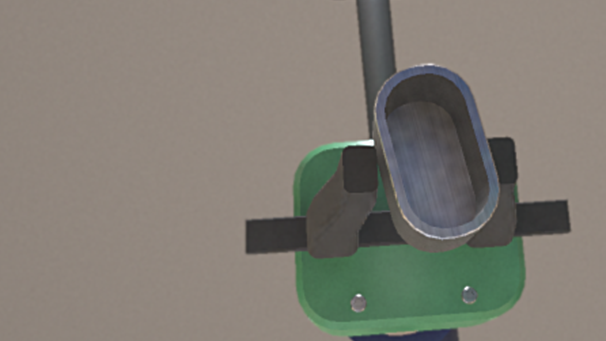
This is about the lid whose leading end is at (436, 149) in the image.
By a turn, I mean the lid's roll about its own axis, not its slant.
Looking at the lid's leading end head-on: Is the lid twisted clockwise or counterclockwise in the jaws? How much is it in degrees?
11.5° counterclockwise
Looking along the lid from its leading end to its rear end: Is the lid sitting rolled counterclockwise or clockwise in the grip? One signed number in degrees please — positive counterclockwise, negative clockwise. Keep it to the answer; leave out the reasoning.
11.5
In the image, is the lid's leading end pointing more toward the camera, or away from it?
toward
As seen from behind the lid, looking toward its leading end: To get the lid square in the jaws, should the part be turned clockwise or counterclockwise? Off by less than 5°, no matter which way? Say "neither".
counterclockwise
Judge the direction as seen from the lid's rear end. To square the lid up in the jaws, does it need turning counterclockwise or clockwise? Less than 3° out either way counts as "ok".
counterclockwise
